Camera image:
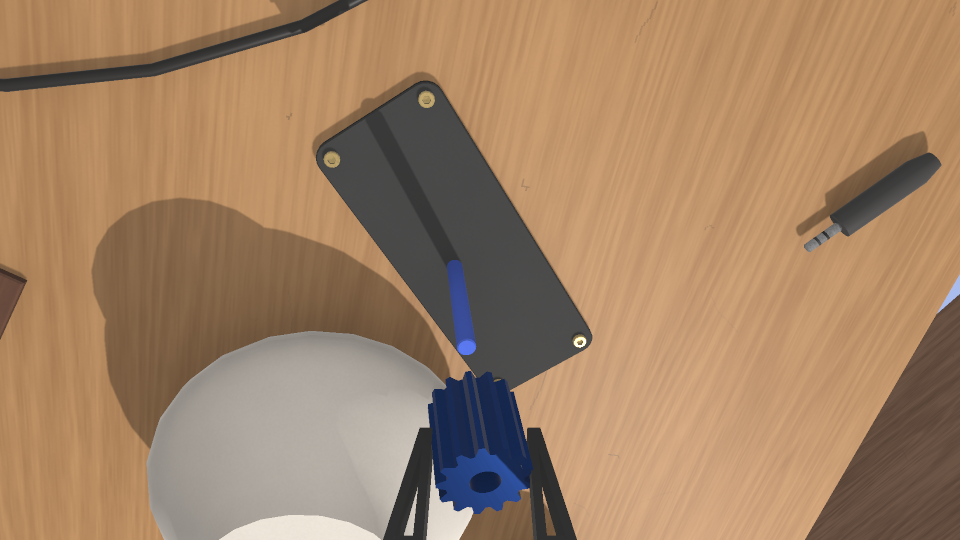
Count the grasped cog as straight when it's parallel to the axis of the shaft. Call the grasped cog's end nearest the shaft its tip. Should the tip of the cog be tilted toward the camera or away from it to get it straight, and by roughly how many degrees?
Away from the camera, 8°
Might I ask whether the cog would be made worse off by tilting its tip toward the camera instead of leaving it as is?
Yes
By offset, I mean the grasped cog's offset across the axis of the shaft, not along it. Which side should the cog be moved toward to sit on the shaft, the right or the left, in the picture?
right
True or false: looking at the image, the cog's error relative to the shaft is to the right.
False
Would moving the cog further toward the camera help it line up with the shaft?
No
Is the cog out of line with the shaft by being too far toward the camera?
Yes
